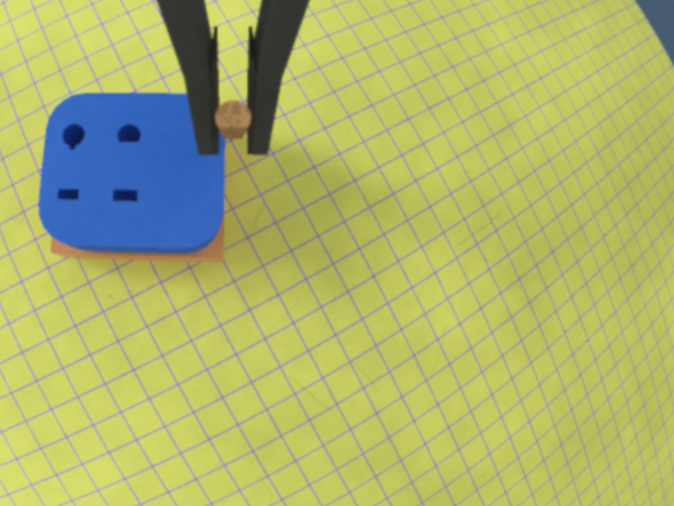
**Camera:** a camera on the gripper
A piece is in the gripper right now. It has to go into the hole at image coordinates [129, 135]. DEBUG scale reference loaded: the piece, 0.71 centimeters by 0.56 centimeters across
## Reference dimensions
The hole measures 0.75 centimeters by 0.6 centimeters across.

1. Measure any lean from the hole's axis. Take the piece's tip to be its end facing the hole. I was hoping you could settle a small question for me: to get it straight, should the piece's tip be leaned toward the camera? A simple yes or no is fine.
Yes

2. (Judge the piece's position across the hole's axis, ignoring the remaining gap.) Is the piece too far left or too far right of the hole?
right

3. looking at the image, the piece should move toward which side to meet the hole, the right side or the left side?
the left side

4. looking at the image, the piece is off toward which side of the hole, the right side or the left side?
the right side

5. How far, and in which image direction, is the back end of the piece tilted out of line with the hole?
6° to the left

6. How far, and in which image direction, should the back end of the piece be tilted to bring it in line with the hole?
6° to the right
